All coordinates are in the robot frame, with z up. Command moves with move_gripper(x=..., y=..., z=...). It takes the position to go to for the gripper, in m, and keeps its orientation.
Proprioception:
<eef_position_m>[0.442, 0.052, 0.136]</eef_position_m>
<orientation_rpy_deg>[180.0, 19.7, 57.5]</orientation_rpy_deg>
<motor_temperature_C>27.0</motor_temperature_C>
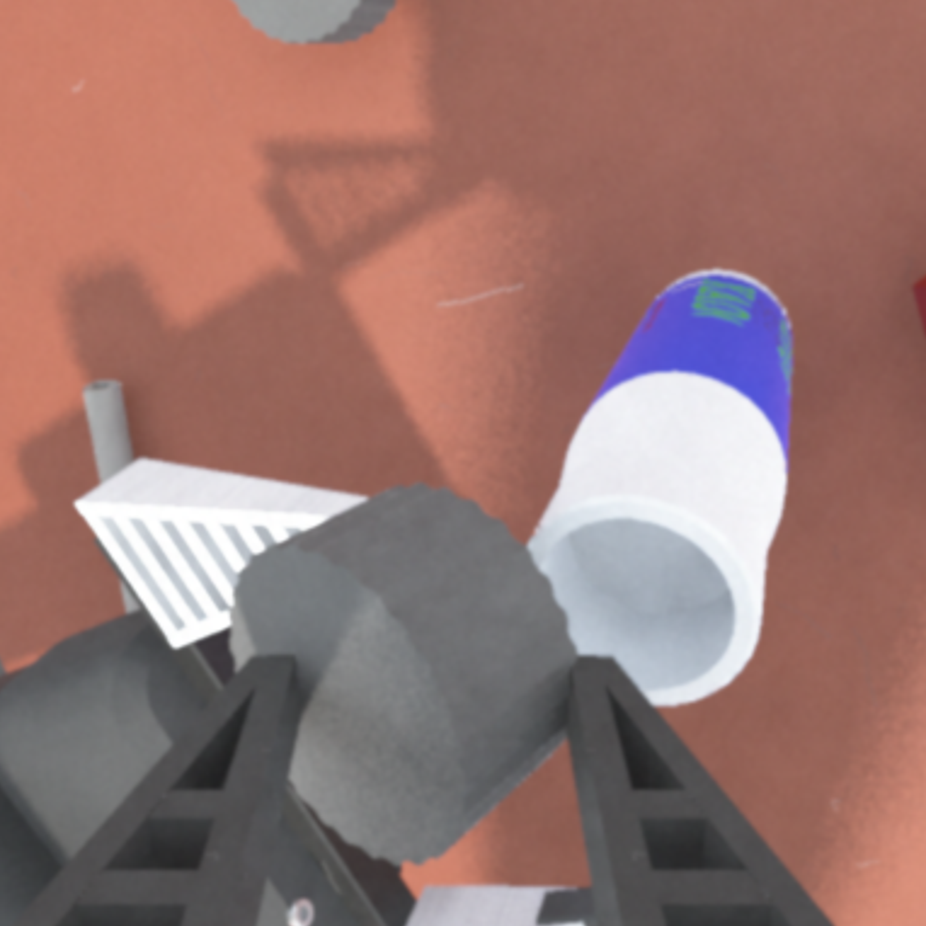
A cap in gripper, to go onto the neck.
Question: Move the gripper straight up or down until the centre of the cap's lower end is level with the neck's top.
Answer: move_gripper(x=0.442, y=0.052, z=0.127)
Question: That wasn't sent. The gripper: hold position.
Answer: move_gripper(x=0.442, y=0.052, z=0.136)
